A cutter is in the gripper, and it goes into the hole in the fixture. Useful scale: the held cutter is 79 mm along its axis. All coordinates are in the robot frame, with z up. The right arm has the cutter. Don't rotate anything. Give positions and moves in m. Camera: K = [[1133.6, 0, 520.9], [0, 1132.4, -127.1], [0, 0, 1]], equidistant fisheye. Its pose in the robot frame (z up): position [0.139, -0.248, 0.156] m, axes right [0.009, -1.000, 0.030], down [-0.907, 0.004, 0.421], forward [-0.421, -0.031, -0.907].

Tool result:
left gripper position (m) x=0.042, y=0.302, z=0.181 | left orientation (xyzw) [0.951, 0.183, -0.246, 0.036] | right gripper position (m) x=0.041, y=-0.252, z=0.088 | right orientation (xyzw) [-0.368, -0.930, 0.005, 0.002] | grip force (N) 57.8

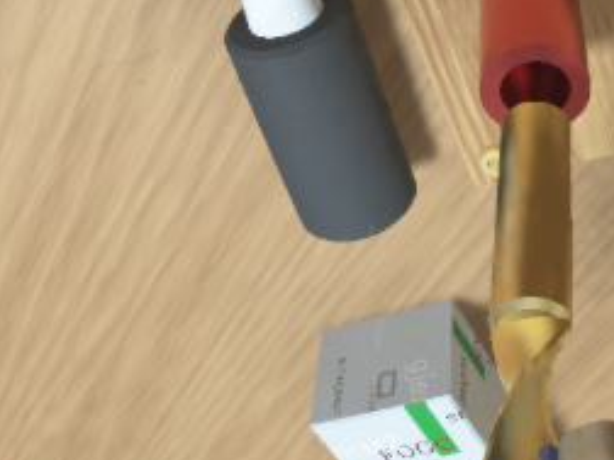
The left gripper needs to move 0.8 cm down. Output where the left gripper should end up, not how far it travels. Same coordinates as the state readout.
x=0.042, y=0.302, z=0.173

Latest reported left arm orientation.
[0.951, 0.183, -0.246, 0.036]

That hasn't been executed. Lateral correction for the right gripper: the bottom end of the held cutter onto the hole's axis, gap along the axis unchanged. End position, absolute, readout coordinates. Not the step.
x=0.041, y=-0.252, z=0.088
